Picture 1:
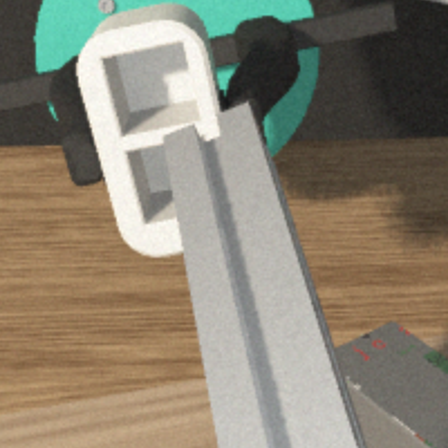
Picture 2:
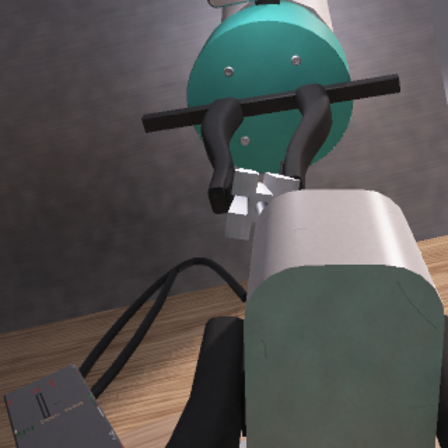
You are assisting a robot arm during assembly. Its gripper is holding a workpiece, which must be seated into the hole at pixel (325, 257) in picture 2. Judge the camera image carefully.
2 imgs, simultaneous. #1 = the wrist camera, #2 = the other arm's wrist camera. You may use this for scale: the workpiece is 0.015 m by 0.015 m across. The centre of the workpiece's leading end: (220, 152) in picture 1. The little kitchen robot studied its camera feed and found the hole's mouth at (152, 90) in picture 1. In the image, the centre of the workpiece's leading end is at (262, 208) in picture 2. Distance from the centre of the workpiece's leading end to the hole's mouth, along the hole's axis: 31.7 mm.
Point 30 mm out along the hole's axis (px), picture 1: (141, 132)
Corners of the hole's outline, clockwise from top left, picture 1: (101, 59), (183, 42), (201, 121), (122, 137)
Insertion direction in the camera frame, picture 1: [-0.06, -0.35, 0.94]
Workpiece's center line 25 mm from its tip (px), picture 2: (260, 201)
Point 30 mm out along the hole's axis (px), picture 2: (317, 187)
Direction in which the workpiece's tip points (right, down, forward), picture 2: [0.08, -0.10, -0.99]
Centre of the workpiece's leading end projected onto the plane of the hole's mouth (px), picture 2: (254, 286)
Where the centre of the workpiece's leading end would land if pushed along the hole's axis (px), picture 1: (219, 105)

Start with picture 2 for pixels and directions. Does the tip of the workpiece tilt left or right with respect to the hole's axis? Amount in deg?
4° right

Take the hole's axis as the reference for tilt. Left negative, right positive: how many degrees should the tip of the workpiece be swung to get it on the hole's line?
-4°

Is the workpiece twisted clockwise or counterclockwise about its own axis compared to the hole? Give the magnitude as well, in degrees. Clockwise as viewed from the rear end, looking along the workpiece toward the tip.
10° counterclockwise

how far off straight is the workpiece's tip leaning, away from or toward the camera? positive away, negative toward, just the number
-21°

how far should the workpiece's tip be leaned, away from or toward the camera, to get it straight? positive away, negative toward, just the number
+21°

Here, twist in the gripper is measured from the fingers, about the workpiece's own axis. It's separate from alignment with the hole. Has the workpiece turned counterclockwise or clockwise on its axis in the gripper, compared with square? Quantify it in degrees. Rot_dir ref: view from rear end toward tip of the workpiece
18° counterclockwise

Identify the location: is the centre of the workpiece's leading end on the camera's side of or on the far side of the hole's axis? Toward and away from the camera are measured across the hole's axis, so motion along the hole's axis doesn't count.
Far side

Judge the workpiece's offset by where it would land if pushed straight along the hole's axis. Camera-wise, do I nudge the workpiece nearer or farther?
nearer
